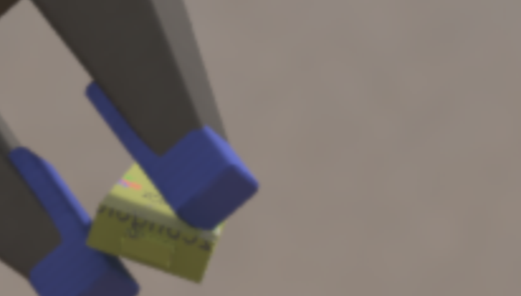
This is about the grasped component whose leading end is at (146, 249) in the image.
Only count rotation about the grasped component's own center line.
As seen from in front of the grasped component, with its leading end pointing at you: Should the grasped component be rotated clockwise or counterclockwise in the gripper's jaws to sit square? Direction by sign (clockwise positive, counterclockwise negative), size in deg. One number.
30
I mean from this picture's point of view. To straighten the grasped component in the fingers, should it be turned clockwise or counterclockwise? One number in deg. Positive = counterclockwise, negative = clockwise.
-30
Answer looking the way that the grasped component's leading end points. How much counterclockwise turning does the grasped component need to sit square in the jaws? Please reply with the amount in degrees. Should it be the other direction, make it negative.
30
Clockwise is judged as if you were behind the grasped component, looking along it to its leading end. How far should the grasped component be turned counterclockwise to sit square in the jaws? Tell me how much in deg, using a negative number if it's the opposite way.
30
